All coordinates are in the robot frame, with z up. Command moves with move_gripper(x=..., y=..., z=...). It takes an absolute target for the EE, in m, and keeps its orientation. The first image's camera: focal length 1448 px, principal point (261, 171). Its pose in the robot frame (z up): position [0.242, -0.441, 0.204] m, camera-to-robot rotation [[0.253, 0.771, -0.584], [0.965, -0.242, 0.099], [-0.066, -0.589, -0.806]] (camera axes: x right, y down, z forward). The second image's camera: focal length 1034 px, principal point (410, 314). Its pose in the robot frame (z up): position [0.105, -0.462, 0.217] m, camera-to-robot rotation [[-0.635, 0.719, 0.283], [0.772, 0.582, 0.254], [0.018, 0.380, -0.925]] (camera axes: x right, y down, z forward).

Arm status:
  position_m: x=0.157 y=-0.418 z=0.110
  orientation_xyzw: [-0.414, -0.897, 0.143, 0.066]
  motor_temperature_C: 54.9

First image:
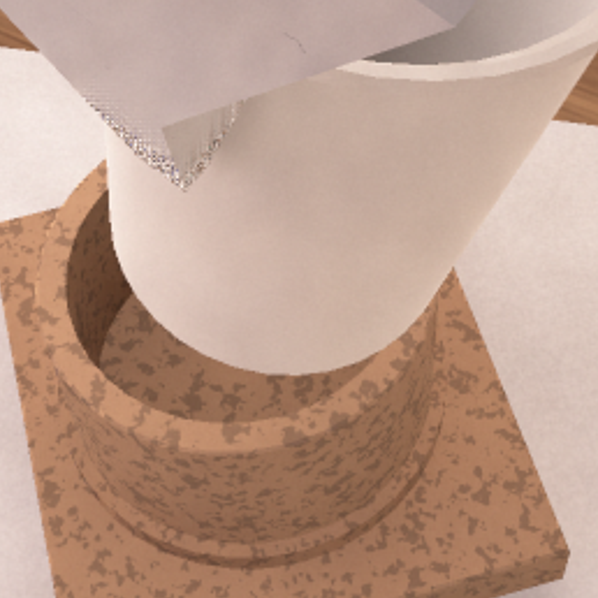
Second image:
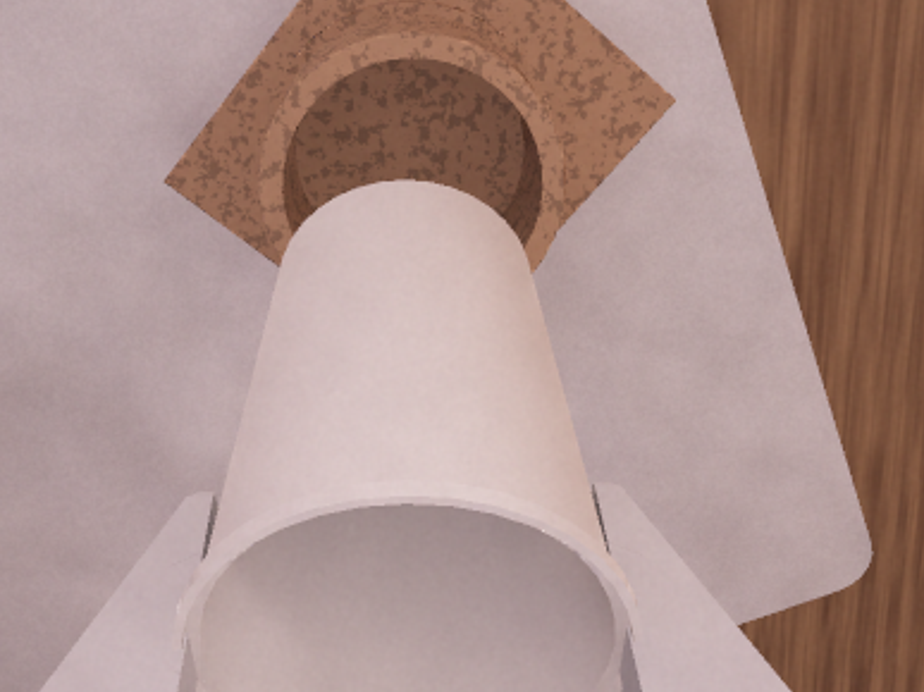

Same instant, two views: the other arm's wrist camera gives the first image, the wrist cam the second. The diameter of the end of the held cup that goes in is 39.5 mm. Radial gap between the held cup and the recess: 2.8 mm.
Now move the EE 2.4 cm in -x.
move_gripper(x=0.133, y=-0.418, z=0.110)
